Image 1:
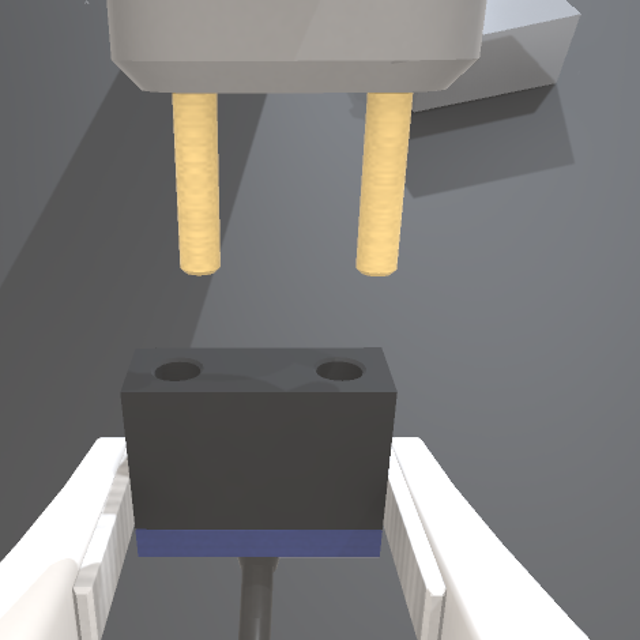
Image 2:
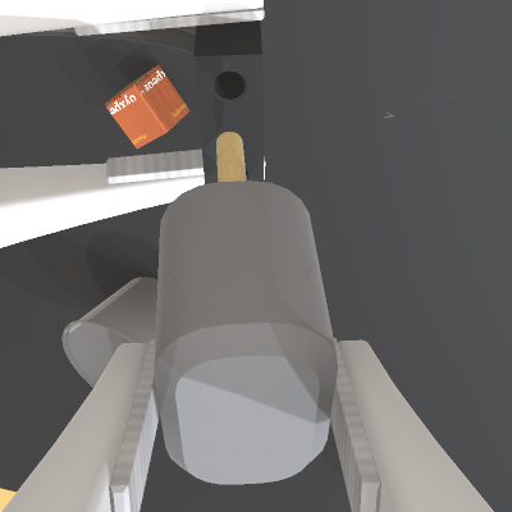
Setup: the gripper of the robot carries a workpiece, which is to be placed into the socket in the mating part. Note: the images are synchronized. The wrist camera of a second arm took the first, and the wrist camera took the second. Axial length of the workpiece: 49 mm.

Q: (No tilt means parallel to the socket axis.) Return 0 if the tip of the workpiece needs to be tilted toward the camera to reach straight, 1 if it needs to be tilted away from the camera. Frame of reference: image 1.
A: 1

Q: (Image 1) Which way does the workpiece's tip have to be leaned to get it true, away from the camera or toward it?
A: Away

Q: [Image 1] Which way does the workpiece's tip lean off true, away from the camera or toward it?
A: Toward

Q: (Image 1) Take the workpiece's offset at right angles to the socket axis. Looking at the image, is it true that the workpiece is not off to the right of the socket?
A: No
